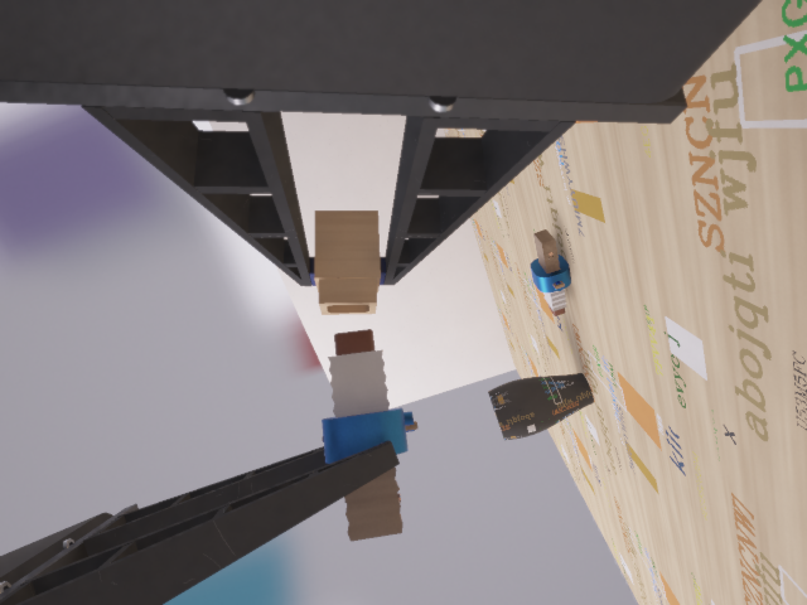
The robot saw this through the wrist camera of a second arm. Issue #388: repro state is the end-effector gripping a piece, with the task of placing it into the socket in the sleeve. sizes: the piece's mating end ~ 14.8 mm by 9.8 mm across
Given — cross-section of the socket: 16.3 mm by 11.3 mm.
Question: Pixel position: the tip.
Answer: (353, 332)

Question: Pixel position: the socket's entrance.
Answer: (348, 309)

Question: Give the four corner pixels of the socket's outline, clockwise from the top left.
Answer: (326, 305), (370, 304), (369, 312), (328, 313)

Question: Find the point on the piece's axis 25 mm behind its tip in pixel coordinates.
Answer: (361, 399)

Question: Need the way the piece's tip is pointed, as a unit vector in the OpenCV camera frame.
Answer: [-0.13, -0.97, 0.19]

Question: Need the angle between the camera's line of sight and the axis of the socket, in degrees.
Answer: 74

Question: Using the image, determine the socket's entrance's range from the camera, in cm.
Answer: 18.0 cm

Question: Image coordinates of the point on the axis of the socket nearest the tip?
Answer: (348, 332)

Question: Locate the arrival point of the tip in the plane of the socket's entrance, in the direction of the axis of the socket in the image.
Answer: (353, 309)

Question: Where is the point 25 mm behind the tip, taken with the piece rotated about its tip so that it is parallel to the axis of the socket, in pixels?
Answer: (354, 399)

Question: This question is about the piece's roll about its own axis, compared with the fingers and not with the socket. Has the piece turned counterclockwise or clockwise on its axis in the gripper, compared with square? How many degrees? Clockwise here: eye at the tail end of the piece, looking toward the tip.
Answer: 5° counterclockwise

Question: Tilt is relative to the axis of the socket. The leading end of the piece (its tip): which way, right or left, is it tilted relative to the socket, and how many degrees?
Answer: Left, 5°

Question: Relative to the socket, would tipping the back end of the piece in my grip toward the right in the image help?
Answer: No

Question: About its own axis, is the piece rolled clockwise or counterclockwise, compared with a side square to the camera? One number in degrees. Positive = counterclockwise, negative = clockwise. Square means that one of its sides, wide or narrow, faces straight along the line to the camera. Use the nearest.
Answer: 2

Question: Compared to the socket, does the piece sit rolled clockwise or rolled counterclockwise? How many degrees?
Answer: 3° counterclockwise

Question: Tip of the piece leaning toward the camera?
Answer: Yes

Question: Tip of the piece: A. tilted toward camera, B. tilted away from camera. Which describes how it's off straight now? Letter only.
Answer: A
